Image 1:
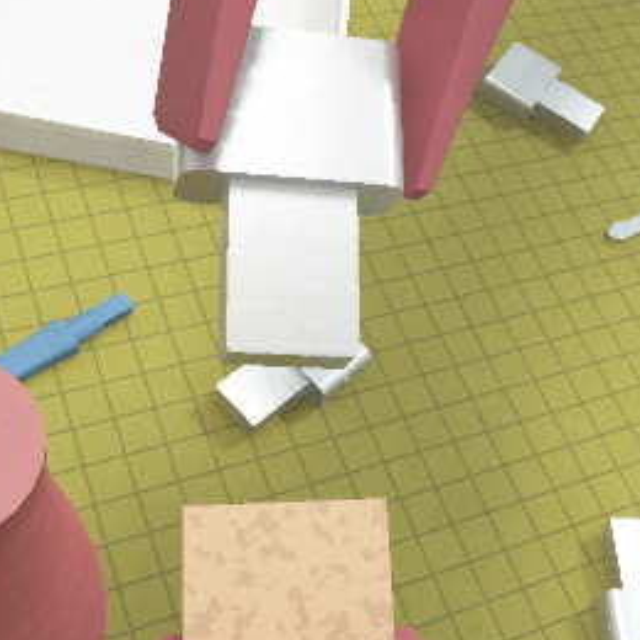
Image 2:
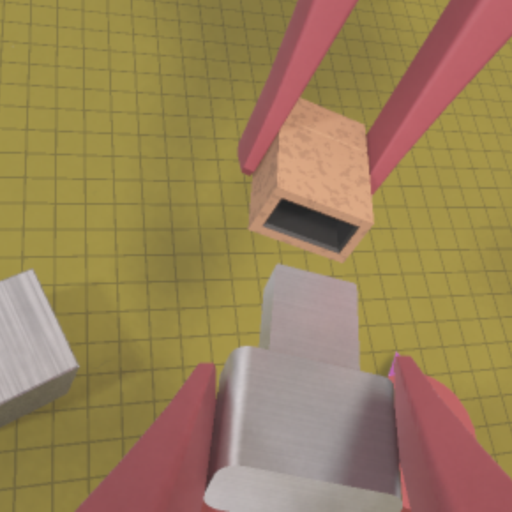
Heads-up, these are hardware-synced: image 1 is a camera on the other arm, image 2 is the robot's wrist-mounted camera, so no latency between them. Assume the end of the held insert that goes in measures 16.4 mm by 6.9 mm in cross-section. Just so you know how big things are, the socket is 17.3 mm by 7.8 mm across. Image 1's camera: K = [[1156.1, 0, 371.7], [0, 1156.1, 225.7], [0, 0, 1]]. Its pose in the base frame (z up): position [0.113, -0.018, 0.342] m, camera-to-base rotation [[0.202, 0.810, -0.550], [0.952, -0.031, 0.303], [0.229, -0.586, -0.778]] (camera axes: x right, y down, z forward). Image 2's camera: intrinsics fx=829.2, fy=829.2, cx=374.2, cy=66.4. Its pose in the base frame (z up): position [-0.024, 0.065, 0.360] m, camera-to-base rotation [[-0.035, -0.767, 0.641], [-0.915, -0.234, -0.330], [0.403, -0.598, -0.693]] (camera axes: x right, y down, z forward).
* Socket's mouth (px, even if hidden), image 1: x=282, y=509
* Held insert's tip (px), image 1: x=288, y=361
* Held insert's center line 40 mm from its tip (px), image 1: x=289, y=69
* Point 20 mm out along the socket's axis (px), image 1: x=277, y=345
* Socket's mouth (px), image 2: x=311, y=226
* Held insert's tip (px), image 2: x=310, y=285
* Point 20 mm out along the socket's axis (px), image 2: x=311, y=301
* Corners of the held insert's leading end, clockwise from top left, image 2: x=277, y=263, x=354, y=283, x=342, y=305, x=266, y=286
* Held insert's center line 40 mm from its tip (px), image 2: x=305, y=484
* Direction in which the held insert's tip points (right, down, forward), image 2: [-0.04, -0.54, 0.84]
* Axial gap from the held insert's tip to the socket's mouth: 17.6 mm
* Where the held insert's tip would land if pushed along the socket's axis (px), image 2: x=310, y=219
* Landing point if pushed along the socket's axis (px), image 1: x=292, y=507

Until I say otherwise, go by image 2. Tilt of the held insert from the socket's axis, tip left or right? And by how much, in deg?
Right, 1 deg

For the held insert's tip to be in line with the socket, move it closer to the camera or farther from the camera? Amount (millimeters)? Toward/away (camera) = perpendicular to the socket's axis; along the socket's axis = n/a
Farther, 1.9 mm

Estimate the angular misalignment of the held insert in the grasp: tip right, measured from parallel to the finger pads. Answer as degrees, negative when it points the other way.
+1

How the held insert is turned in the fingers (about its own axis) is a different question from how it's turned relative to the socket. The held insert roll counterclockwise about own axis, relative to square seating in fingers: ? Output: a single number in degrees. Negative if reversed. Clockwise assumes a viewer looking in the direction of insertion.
-21

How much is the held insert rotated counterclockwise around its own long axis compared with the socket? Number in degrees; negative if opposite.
+8

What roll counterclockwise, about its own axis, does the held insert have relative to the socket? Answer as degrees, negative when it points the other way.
+8

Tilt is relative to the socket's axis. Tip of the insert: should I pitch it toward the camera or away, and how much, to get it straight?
Toward, 2°

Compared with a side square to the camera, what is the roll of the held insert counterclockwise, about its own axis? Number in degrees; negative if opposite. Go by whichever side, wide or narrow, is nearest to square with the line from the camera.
-19
